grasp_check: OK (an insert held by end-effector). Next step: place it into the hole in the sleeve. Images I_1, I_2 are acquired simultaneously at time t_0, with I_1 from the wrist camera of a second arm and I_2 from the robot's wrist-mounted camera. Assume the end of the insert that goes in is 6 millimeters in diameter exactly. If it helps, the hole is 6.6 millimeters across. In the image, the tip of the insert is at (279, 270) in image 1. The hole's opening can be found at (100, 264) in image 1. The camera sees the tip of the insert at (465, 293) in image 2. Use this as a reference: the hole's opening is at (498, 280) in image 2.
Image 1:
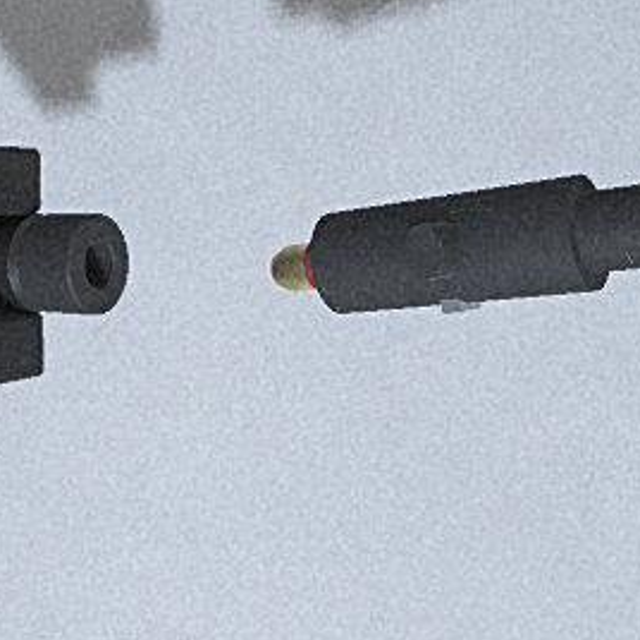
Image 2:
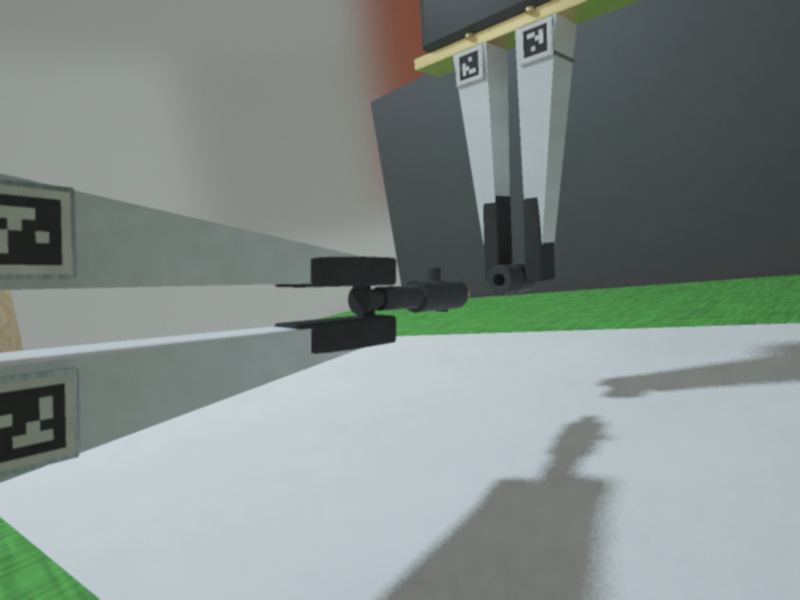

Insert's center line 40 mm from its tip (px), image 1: (602, 230)
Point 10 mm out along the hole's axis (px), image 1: (159, 266)
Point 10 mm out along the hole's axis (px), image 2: (486, 281)
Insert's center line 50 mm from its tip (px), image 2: (396, 297)
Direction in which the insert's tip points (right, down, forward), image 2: [0.62, -0.02, 0.78]
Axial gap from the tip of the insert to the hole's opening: 26 mm
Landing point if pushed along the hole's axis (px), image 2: (498, 289)
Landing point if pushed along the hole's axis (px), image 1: (120, 265)

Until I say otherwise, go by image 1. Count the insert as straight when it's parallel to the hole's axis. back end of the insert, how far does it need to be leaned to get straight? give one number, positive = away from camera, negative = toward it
+3°

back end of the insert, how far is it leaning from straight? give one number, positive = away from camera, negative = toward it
-3°

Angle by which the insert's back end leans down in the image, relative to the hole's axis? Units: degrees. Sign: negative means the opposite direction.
-7

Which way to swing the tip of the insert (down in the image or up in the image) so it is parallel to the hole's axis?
Up

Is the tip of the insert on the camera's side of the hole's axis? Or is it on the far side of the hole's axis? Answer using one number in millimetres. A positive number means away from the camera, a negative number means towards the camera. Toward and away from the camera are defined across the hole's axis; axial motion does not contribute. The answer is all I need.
+5
